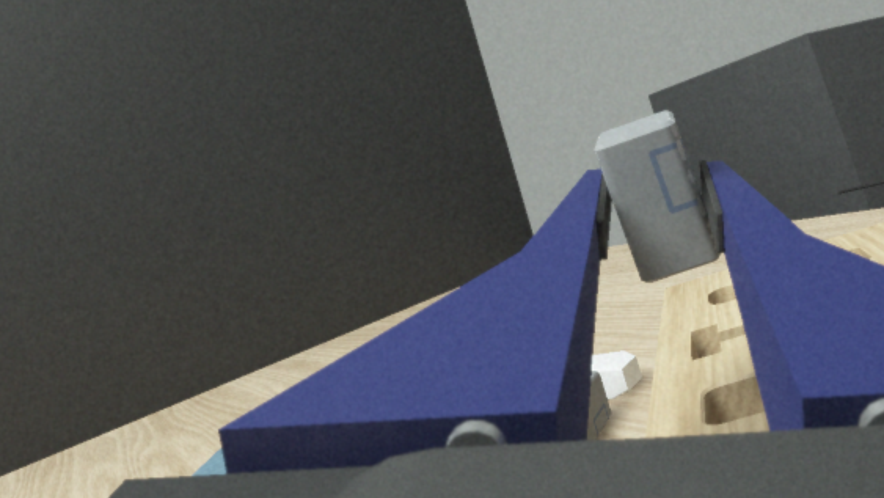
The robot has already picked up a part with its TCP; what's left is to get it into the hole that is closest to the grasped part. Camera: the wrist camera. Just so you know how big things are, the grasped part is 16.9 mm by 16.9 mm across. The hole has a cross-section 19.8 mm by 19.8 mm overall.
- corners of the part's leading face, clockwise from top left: x=645, y=257, x=711, y=234, x=720, y=259, x=645, y=284
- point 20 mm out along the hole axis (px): x=718, y=297
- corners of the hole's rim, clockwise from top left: x=702, y=388, x=788, y=363, x=803, y=398, x=704, y=427
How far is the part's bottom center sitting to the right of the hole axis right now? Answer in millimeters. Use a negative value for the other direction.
-5.1
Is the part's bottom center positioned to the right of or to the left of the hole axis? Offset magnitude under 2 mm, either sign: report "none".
left
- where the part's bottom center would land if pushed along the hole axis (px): x=728, y=408
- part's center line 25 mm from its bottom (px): x=639, y=145
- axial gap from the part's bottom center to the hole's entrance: 30.6 mm
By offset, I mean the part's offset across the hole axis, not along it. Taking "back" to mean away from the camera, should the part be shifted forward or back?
back
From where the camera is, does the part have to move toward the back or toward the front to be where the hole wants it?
back
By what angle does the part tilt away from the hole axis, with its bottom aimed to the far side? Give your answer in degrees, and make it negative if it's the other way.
9.9
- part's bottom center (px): x=680, y=258
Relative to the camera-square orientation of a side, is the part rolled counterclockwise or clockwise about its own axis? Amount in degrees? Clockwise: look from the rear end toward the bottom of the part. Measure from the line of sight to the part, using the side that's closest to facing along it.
clockwise, 3.6 deg
